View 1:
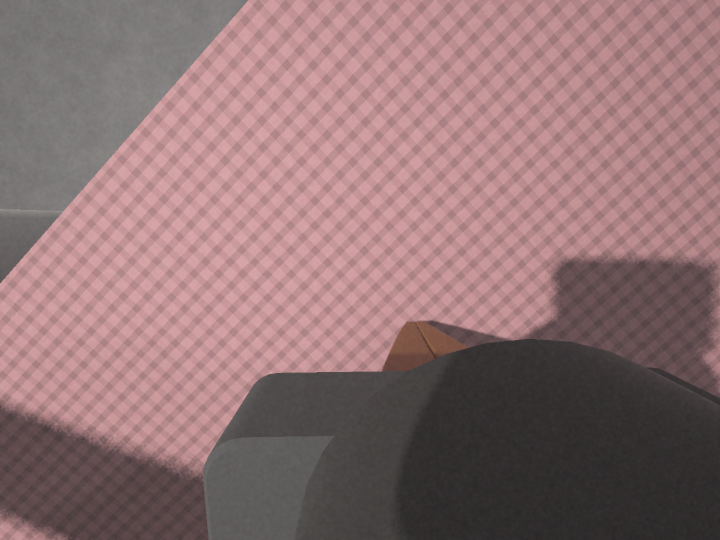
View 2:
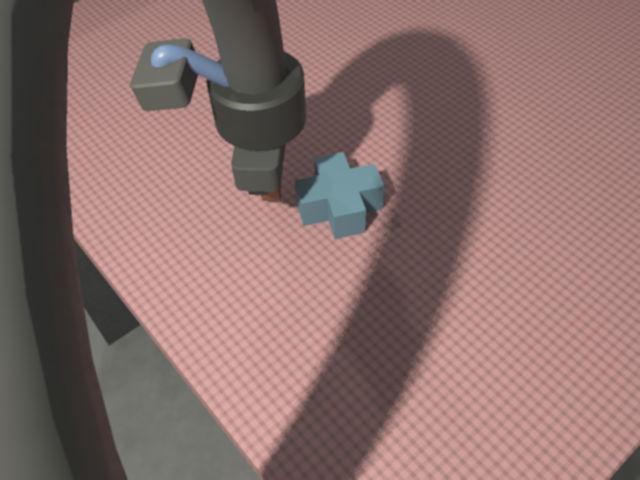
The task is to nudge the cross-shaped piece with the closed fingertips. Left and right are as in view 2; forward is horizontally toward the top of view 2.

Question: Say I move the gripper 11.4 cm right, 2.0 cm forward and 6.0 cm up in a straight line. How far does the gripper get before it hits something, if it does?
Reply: About 1.6 cm
